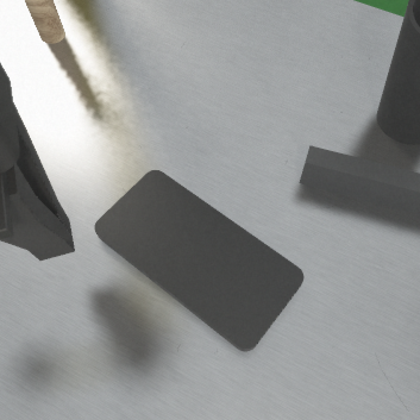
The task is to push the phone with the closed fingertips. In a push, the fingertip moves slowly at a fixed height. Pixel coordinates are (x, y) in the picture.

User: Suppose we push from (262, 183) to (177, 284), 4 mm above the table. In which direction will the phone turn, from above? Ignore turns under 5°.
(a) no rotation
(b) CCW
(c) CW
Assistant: c
